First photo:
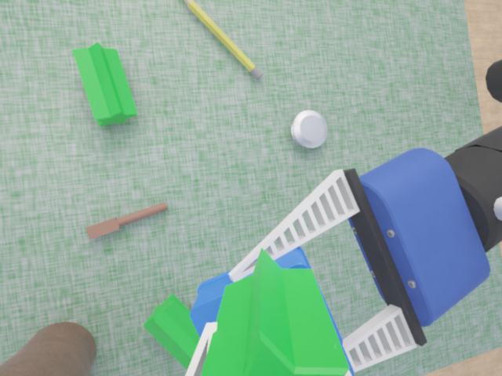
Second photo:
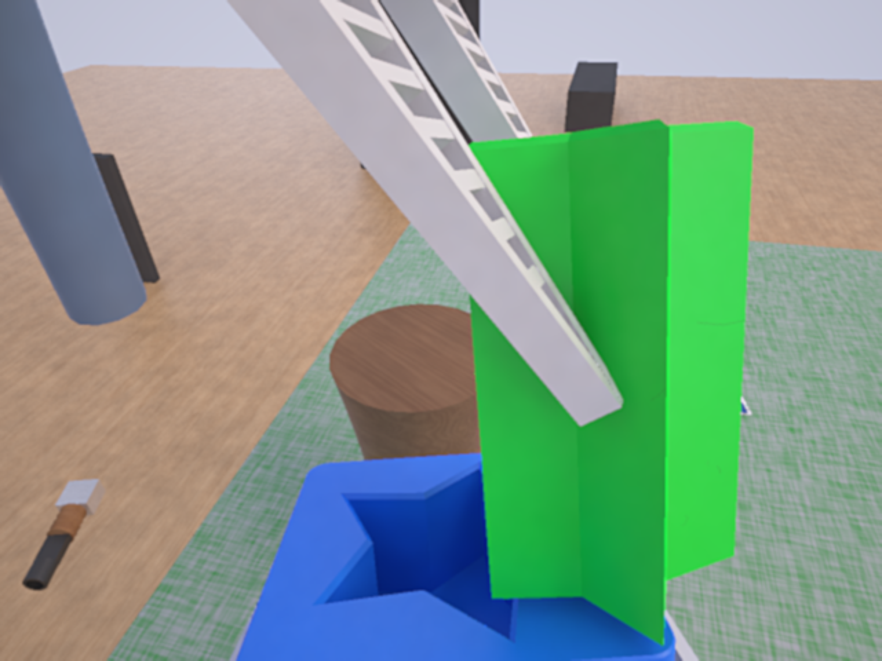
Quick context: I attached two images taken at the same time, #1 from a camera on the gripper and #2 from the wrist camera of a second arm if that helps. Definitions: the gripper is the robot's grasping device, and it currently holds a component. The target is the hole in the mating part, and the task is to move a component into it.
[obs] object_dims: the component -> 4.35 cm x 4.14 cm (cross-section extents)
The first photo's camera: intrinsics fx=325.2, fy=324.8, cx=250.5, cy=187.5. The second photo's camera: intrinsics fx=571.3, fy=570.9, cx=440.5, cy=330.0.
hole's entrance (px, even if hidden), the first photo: [272, 344]
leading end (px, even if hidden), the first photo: [271, 289]
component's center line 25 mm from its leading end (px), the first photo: [272, 315]
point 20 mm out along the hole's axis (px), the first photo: [274, 370]
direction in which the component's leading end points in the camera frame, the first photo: [0.04, -0.13, 0.99]
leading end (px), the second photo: [599, 557]
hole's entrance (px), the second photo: [448, 533]
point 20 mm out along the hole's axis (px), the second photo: [442, 444]
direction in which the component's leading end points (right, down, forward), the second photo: [0.09, 0.97, 0.25]
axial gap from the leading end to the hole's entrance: 0.11 cm
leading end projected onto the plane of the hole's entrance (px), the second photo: [599, 561]
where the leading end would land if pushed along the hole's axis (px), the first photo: [271, 288]

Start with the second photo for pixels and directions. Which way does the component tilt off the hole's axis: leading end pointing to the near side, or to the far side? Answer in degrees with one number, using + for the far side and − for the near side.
-1.6

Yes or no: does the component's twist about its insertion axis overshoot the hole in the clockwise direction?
Yes

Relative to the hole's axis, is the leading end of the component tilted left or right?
right

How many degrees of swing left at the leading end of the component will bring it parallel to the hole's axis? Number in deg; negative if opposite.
1.9

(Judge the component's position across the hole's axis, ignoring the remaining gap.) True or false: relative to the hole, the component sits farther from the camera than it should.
False

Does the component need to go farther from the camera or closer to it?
Farther from the camera, by 7.3 mm.

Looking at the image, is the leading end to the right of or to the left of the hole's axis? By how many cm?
2.88 cm right

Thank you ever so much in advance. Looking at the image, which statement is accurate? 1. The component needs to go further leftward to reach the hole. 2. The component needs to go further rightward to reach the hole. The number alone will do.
1
